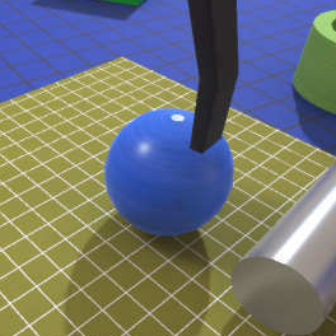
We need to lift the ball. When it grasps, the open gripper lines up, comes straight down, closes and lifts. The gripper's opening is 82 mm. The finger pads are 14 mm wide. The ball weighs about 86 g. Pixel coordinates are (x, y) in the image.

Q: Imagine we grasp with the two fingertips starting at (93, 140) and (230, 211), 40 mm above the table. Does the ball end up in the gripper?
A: Yes
